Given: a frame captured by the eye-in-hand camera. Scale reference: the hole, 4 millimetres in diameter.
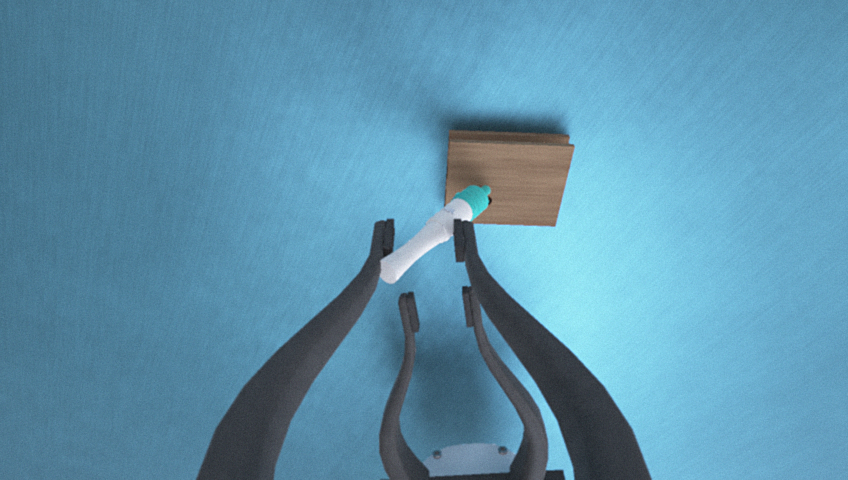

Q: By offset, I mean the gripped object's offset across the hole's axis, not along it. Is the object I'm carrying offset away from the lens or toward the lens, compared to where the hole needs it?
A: It's offset toward the lens.

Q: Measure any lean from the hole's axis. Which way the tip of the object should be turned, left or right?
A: It should be turned to the left.

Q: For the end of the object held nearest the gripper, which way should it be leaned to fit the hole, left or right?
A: right

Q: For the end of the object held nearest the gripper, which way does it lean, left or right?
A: left

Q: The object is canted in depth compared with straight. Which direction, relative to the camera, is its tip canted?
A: Away from the camera

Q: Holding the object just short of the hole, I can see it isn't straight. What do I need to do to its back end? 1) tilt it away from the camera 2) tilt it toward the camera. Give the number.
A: 1
